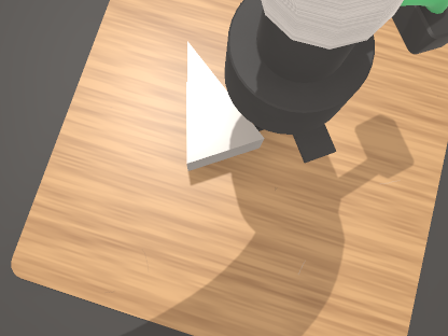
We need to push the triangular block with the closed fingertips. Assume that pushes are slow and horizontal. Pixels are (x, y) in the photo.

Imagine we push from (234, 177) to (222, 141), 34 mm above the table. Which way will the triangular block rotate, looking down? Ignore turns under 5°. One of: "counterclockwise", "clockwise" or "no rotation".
no rotation
